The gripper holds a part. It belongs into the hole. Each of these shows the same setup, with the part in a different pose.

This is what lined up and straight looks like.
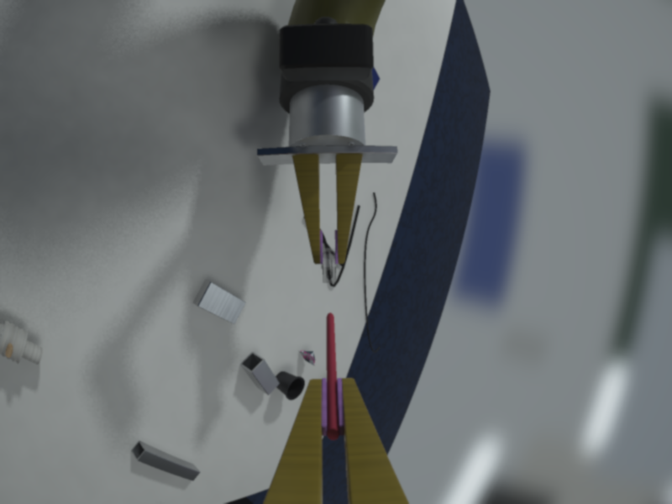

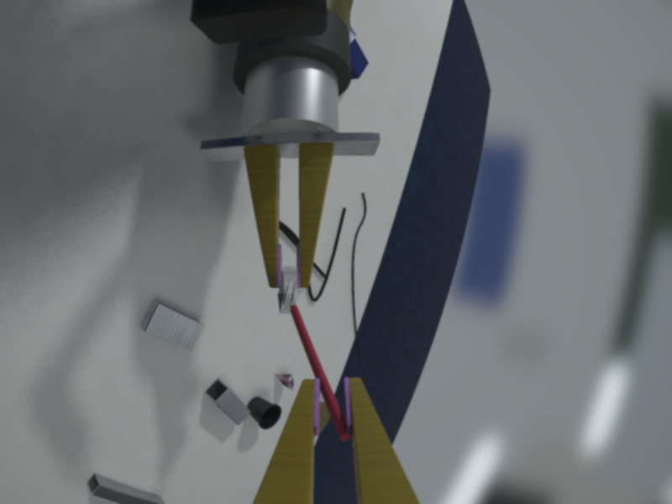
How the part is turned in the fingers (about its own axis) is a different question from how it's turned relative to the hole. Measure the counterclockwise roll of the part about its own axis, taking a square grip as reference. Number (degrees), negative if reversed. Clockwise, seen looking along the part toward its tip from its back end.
-1
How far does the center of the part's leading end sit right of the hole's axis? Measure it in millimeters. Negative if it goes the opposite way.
+4.0
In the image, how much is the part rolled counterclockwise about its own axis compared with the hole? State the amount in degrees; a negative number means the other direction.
0
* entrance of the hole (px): [287, 303]
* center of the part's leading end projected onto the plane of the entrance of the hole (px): [294, 306]
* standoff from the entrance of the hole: 3.3 mm
